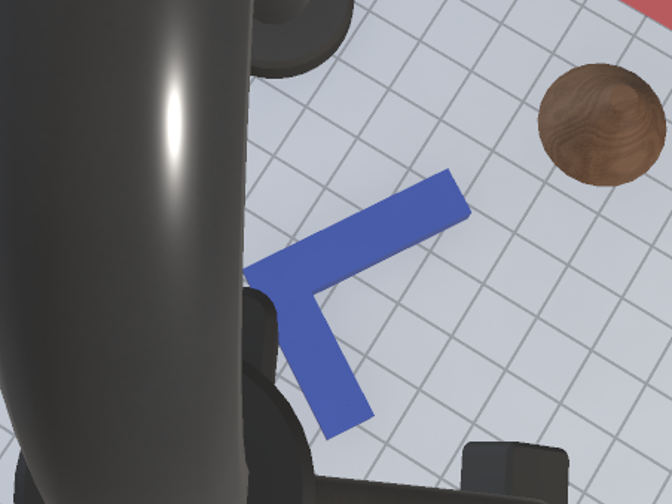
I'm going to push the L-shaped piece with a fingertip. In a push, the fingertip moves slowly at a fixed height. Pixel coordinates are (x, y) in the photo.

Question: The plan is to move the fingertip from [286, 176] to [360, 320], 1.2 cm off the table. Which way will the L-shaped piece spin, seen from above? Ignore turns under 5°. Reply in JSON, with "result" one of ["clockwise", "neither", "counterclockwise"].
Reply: {"result": "neither"}
